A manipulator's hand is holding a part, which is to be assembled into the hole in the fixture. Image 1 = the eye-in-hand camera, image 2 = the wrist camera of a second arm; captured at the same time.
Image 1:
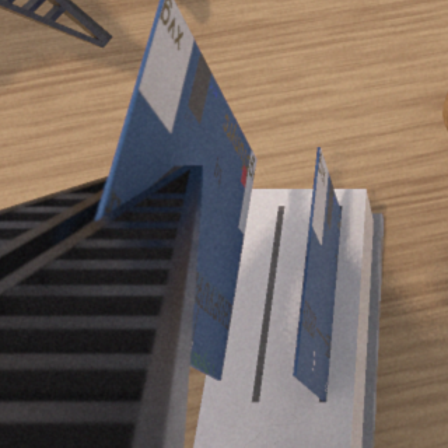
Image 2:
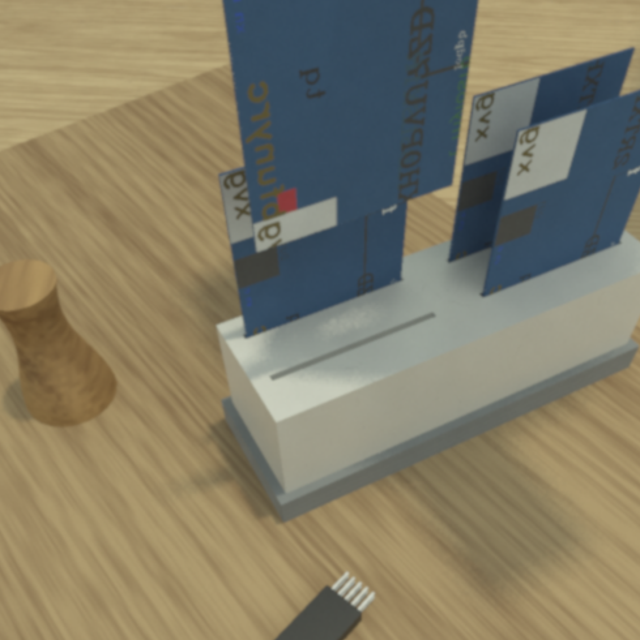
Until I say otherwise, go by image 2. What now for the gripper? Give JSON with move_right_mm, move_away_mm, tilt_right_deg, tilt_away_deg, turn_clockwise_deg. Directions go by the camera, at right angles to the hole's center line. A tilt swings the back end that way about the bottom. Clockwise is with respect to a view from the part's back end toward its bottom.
{"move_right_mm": -0.1, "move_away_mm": 0.0, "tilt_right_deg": 0, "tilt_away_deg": 0, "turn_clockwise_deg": 0}

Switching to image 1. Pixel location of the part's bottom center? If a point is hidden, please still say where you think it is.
[239, 259]

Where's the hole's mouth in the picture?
[269, 296]

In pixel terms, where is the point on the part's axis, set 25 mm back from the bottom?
[216, 231]

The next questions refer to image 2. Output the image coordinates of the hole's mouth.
[355, 345]

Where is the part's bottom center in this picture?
[357, 217]

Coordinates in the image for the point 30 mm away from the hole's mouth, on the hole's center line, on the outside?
[356, 260]

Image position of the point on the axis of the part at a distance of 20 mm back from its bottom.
[358, 135]

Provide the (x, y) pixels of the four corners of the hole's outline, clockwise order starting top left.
[269, 375], [432, 312], [436, 316], [272, 380]

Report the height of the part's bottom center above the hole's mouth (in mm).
42.6

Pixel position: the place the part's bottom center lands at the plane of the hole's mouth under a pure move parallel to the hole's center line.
[355, 345]

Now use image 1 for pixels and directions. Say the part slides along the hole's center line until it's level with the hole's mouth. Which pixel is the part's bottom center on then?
[269, 296]
